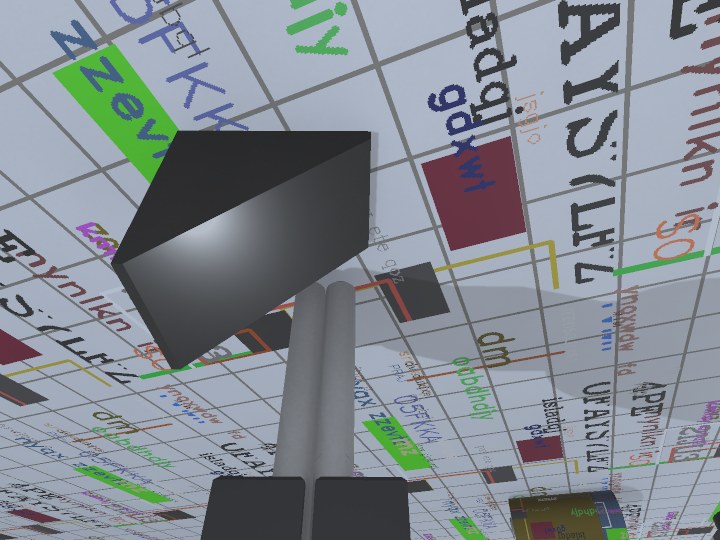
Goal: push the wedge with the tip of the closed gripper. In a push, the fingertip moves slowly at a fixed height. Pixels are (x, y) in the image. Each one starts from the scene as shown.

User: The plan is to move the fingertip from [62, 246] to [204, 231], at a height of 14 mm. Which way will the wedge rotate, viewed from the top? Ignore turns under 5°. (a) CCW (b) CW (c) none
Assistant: c

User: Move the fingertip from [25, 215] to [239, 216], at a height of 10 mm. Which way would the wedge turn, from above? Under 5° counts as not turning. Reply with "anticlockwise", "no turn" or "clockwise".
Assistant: no turn

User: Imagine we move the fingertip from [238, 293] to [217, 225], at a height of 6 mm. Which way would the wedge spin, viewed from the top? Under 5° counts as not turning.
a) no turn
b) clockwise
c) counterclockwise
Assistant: b

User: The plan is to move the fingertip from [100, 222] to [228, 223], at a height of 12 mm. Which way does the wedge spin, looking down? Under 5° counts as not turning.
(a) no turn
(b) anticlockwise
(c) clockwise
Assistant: a

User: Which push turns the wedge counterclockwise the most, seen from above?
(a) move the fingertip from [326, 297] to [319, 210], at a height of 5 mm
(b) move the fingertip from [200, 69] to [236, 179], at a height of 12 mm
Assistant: (a)

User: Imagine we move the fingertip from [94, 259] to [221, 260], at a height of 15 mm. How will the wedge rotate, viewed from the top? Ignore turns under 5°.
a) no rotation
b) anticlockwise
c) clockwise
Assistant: b

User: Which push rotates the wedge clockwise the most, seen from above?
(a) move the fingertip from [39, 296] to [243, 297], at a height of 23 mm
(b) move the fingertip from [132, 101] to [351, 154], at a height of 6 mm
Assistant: (b)

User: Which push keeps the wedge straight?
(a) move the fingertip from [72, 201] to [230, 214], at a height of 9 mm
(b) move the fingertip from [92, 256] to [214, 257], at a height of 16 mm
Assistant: (a)
